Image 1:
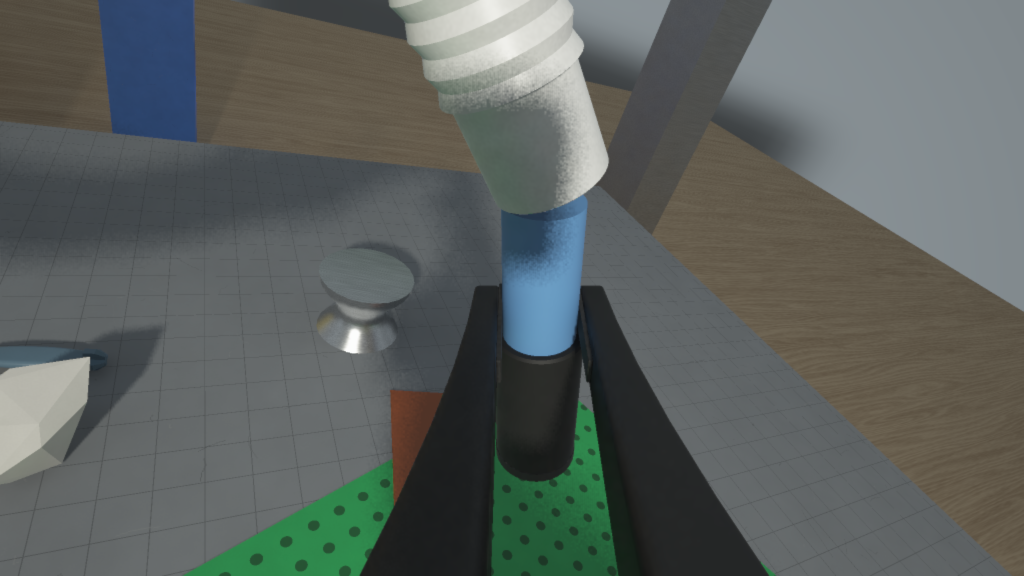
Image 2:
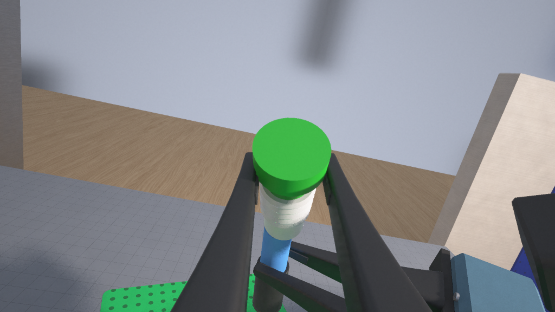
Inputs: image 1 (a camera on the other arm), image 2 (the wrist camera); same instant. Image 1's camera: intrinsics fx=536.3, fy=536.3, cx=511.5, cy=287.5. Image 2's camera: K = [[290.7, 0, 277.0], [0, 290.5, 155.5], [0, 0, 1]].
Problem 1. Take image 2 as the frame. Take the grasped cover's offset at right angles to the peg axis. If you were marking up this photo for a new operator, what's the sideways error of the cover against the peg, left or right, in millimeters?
Right, 2.1 mm

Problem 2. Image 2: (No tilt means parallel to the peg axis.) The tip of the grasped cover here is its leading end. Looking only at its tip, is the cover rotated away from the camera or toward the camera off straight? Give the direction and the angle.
Away from the camera, 22°
